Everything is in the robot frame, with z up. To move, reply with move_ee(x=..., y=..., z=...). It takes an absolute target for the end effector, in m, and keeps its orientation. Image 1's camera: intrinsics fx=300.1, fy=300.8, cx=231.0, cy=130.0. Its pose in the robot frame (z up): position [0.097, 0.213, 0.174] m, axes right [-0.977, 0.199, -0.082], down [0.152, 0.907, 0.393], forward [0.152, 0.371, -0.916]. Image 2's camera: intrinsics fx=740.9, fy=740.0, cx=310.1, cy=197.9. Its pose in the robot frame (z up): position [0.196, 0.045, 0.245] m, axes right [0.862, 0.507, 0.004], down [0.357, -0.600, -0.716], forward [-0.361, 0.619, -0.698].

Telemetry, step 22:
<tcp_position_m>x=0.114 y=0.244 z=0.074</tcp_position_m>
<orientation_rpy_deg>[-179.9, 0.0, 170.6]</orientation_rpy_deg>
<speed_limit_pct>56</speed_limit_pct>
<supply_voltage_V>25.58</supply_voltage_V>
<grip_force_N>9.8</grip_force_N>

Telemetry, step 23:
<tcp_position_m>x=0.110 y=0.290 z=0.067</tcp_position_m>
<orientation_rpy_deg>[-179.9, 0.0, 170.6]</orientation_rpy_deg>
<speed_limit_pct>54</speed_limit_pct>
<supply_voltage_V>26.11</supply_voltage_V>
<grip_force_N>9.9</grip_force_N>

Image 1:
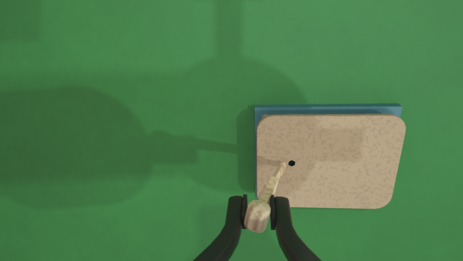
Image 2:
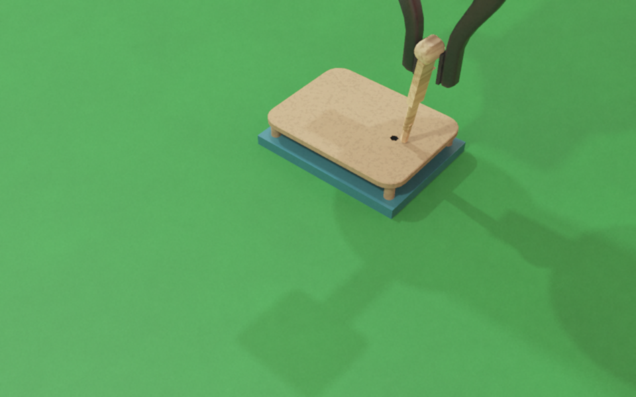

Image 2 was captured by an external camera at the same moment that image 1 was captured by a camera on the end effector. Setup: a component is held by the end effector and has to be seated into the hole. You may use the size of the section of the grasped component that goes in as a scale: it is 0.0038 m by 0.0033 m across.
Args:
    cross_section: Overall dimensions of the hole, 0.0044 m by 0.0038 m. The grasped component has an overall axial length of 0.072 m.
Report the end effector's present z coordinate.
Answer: 0.067
